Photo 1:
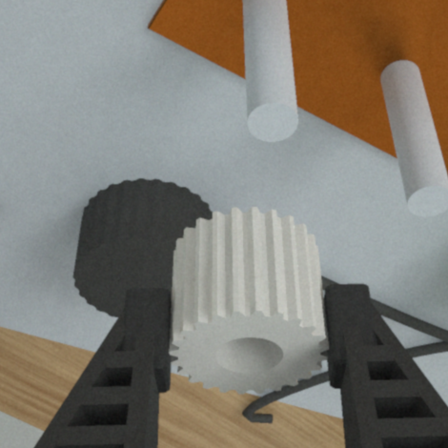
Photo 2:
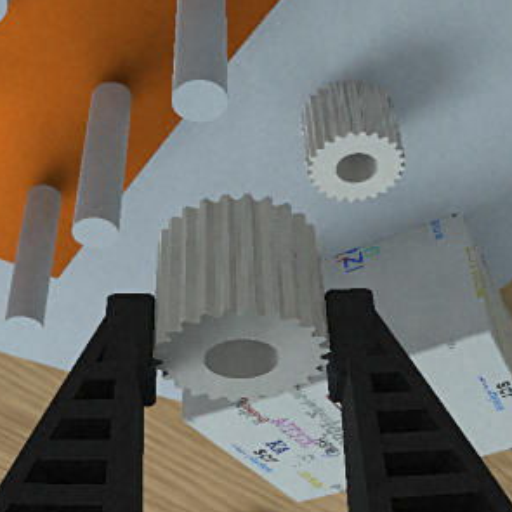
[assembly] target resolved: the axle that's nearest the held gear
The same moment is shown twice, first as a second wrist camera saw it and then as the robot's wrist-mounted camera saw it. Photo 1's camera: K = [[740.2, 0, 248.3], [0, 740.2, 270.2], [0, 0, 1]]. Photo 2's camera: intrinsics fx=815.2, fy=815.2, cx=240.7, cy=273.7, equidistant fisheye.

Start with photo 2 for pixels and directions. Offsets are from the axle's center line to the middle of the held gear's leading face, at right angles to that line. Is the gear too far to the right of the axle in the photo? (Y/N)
Y
